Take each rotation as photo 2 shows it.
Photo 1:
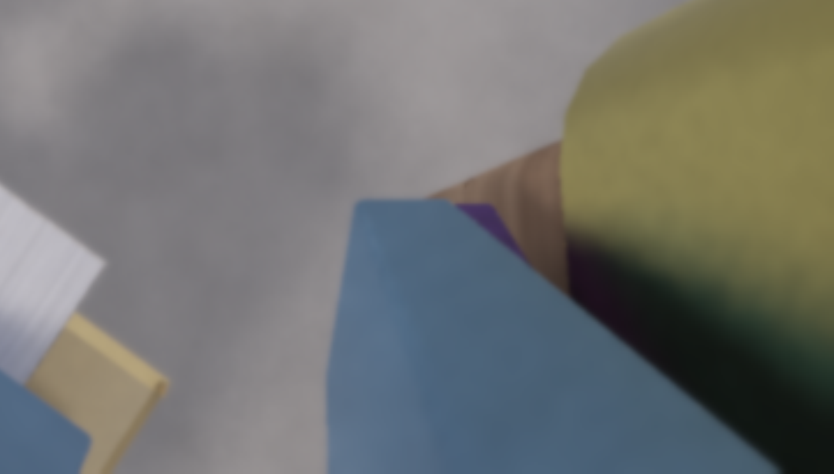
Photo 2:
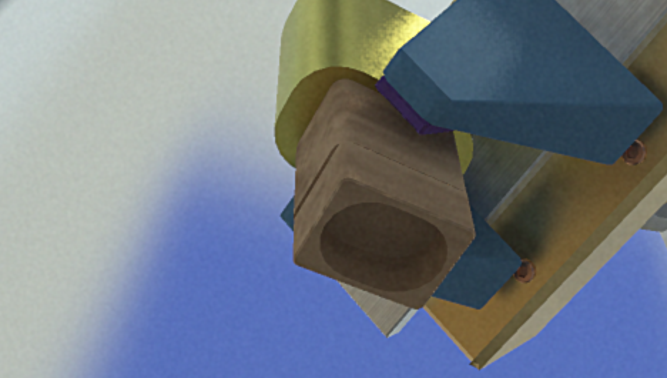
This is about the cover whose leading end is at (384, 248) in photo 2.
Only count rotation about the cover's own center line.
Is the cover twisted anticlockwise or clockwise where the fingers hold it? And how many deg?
4 deg anticlockwise
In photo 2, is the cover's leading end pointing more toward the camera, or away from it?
Toward
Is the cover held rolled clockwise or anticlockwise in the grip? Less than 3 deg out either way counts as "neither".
Anticlockwise
